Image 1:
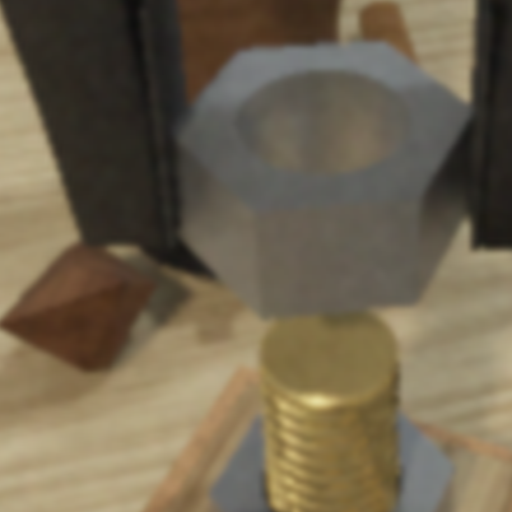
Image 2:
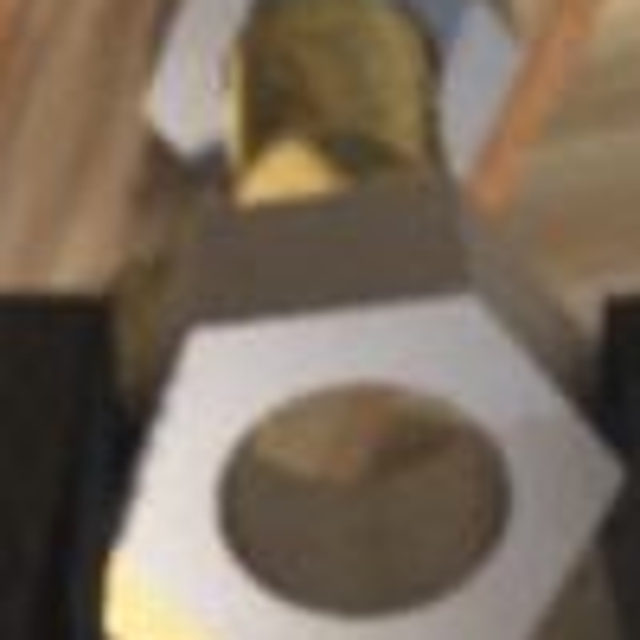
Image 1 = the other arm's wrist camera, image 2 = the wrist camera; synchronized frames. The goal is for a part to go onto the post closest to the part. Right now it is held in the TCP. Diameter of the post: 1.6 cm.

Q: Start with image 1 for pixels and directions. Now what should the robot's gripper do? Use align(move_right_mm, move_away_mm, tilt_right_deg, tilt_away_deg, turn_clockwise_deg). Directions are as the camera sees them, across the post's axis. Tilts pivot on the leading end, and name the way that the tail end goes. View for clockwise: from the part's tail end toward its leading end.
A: align(-0.2, 0.0, 0, 0, 0)
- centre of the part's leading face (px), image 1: (326, 226)
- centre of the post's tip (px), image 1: (329, 348)
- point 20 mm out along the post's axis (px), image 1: (324, 209)
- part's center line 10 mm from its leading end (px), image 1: (324, 148)
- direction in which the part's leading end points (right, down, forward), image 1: [-0.02, 0.81, 0.58]
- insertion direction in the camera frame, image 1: [-0.02, 0.81, 0.58]
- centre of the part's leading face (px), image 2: (353, 371)
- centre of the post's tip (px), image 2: (341, 227)
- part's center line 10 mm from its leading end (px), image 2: (360, 467)
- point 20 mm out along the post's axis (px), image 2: (352, 392)
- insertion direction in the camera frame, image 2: [0.00, -0.58, 0.81]
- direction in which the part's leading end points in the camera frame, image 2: [0.00, -0.58, 0.81]
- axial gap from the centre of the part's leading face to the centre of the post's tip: 18 mm
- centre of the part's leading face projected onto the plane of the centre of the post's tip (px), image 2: (343, 226)
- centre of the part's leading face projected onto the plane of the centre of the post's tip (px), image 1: (330, 348)
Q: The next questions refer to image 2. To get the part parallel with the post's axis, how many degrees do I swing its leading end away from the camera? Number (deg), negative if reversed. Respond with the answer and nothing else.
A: 0.0
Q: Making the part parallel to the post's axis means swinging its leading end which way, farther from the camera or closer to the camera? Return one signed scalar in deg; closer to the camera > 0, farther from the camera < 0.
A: 0.0
